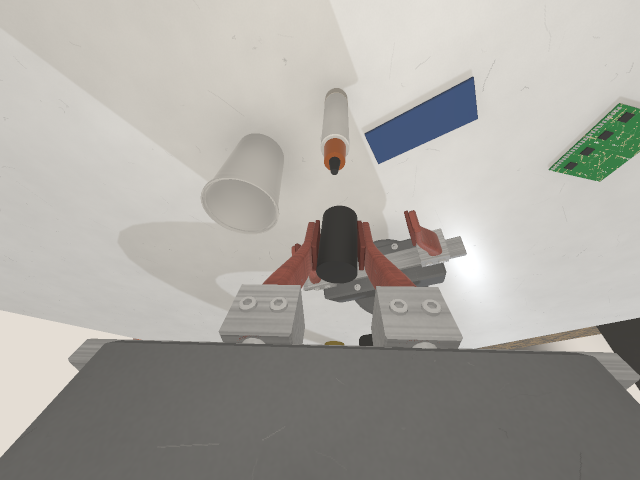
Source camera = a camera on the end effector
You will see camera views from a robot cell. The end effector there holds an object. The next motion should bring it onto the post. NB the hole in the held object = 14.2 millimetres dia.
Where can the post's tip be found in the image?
(334, 172)
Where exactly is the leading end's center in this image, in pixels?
(339, 218)
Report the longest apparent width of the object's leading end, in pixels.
34
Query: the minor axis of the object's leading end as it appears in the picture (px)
25
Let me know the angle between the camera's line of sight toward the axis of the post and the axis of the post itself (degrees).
34
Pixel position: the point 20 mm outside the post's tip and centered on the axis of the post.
(333, 197)
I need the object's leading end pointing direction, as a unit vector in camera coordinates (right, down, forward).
[0.08, -0.78, 0.63]
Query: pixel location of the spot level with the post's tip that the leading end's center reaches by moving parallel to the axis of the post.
(340, 185)
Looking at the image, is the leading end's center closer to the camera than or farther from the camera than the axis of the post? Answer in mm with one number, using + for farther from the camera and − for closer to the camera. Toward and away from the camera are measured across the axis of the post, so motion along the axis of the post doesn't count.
8.6
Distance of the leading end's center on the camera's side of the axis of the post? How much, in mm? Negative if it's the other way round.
-8.6
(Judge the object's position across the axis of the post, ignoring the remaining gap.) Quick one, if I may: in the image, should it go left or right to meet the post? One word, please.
left
